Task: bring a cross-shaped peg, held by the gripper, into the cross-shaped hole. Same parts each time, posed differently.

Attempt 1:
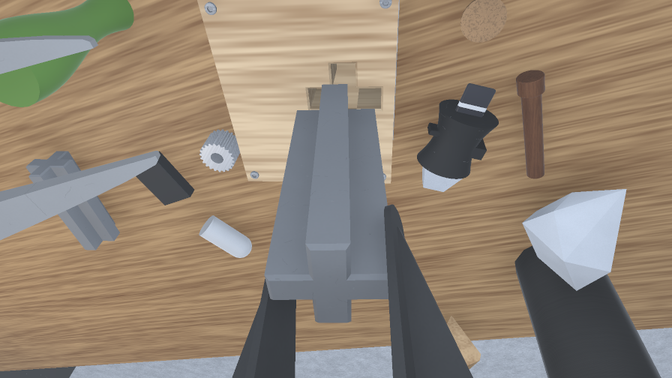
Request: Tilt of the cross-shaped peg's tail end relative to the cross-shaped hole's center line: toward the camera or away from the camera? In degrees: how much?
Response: Toward, 2°

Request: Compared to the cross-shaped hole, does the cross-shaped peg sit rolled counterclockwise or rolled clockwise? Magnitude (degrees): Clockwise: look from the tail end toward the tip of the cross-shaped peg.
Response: Clockwise, 2°
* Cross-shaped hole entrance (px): x=344, y=99
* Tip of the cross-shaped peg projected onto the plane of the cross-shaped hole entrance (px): x=339, y=102

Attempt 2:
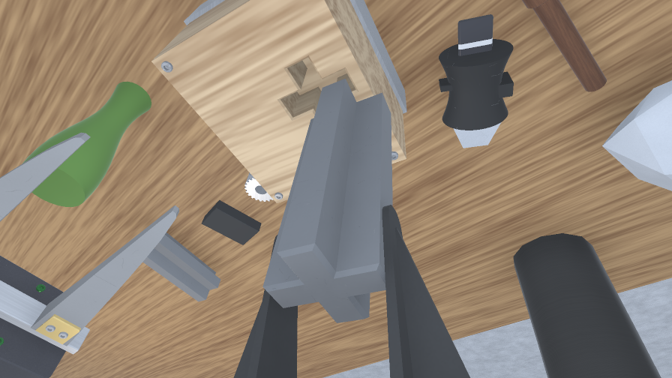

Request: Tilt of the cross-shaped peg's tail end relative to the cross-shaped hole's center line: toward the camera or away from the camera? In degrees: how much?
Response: Toward, 2°

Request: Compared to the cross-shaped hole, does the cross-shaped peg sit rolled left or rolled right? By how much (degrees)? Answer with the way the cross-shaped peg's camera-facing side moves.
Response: Right, 3°
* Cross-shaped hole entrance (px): x=317, y=95
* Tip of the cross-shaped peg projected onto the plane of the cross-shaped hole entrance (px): x=351, y=102
